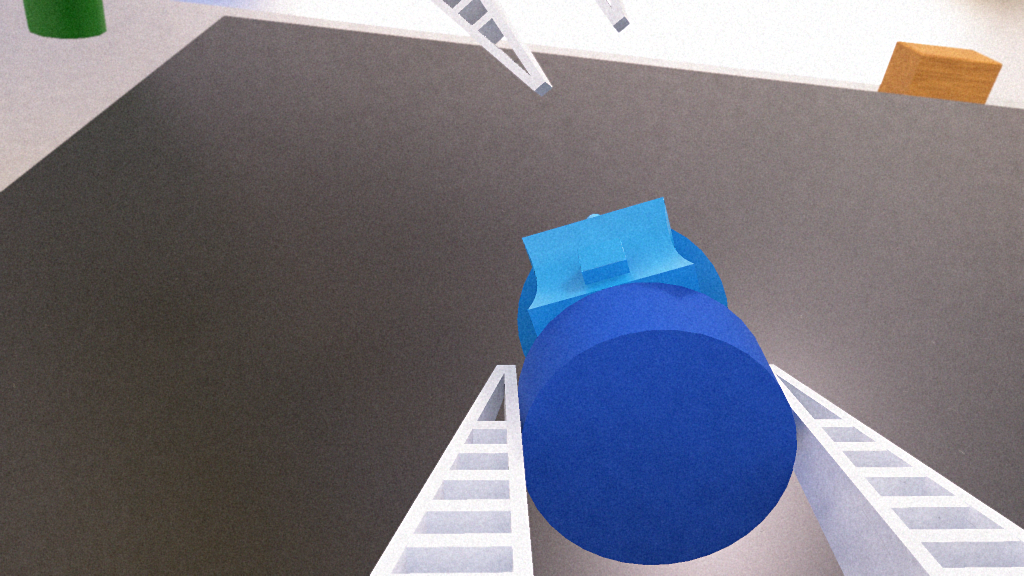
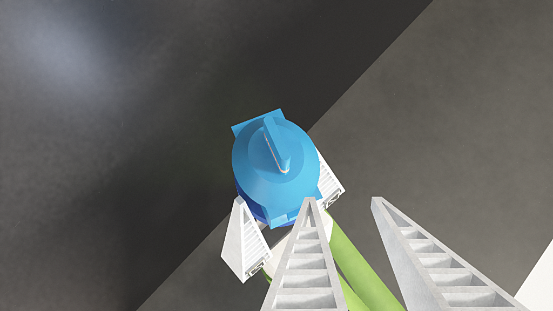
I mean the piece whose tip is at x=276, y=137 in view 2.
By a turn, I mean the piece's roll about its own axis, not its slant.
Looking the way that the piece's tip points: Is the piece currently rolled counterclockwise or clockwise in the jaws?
Counterclockwise
